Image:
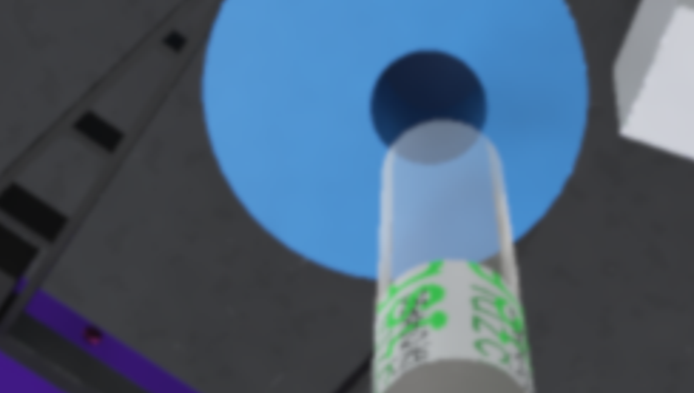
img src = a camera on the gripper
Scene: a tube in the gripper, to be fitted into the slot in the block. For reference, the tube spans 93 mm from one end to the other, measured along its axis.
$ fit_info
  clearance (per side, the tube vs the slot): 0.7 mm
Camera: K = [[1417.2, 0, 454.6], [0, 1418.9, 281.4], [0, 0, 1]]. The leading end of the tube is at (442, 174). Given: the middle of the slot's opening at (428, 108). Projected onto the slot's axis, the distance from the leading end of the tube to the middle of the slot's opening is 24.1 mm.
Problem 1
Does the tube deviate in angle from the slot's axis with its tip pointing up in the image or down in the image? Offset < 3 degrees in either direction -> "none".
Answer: Up
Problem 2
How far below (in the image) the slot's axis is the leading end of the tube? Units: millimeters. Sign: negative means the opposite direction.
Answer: +5
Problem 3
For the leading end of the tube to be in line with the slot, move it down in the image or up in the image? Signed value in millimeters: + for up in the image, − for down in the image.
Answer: +5
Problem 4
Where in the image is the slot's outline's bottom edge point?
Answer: (428, 165)
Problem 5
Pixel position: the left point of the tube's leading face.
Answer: (388, 174)
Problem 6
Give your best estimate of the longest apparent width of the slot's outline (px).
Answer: 118
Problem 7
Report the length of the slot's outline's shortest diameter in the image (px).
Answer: 115
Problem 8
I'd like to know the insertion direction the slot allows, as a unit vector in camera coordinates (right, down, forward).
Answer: [0.01, -0.35, 0.94]
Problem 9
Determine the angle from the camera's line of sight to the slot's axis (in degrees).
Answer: 13
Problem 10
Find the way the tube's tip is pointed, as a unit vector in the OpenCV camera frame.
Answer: [-0.03, -0.48, 0.87]
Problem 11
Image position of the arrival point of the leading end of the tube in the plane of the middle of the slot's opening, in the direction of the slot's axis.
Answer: (444, 135)
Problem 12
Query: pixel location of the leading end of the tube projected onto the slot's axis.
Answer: (425, 144)
